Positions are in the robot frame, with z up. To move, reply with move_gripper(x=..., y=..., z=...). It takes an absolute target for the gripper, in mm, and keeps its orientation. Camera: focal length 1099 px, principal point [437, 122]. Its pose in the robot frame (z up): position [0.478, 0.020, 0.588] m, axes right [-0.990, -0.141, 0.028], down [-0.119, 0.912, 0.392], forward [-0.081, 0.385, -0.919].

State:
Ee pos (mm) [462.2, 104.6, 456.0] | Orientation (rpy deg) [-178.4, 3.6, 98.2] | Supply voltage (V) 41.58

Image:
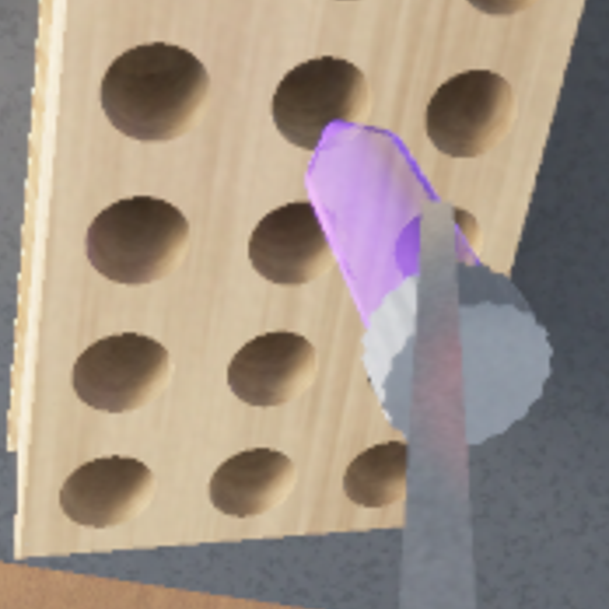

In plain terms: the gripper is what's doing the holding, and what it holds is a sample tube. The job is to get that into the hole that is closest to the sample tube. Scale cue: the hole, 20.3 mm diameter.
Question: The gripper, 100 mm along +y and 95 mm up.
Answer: move_gripper(x=462.2, y=204.6, z=551.0)
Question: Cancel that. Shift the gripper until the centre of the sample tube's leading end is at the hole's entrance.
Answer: move_gripper(x=465.8, y=104.2, z=444.3)
